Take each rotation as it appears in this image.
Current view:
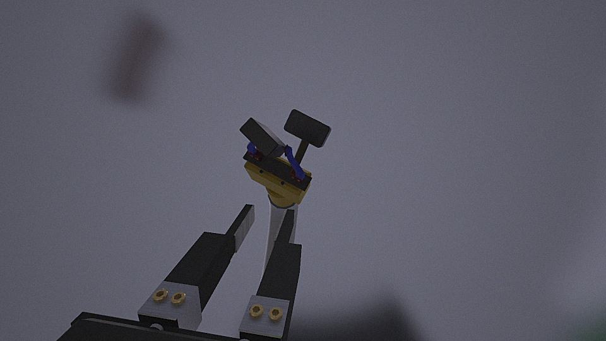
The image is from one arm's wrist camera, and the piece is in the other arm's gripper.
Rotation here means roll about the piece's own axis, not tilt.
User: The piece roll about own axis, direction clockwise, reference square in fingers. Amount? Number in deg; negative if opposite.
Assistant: 18
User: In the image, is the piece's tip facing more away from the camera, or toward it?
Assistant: Toward
